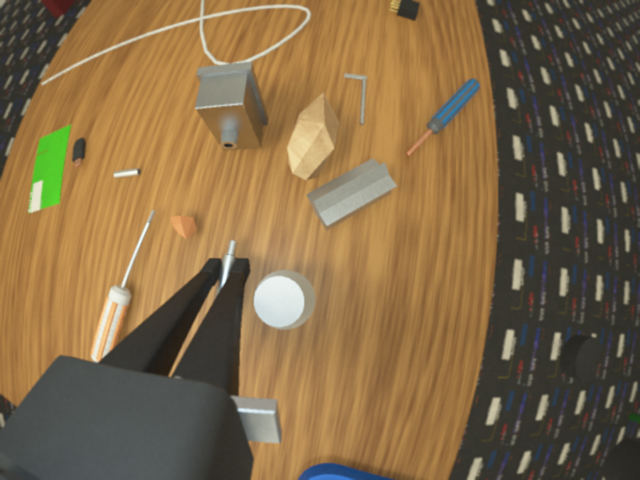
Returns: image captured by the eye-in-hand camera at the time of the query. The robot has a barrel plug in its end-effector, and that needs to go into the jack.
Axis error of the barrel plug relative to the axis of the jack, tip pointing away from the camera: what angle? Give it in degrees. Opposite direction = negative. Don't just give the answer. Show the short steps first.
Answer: If it were straight, the barrel plug would be seen about 82° from end-on
It's seen about 79° from end-on
Its back end leans 82 - 79 = 3° closer to the camera, so its tip points farther from the camera
=> 3
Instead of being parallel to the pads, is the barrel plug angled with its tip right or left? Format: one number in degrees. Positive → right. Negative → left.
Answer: 9
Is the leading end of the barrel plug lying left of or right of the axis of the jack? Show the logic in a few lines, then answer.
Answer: Tip at [233, 240], jack at [228, 145]
Gap along the axis ≈ 58.6 mm
Pushed straight in, it lands at [239, 158]
Its miss has a component of 12.0 px right
Scale that way ≈ 1.46 px/mm
Offset = 12.0 / 1.46 = 8.2 mm
=> Right
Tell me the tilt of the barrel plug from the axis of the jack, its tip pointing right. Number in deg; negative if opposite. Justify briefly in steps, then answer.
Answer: Tip at [233, 240]
20 mm back along its center line: [227, 269]
If it were straight, that would be at [232, 270]
The difference has a component of 5.4 px left
At about 1.51 px/mm, that's 5.4 / 1.51 = 3.6 mm
Its back end leans asin(3.6 / 20) = 10° that way, so its tip points right
=> 10
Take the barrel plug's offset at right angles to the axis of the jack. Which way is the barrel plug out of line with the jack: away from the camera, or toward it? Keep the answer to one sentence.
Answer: It is out of line away from the camera.
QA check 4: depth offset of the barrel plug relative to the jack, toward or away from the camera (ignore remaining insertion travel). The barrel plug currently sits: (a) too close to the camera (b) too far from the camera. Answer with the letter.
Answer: b
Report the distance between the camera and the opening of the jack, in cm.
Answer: 20.4 cm
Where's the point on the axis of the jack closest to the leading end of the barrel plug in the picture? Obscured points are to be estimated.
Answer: [221, 234]
